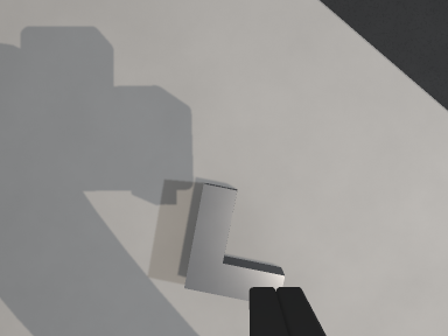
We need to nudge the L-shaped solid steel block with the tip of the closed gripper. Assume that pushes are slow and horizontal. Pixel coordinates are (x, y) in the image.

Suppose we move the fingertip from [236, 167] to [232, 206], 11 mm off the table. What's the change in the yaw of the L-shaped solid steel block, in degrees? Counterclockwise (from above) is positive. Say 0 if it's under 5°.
0
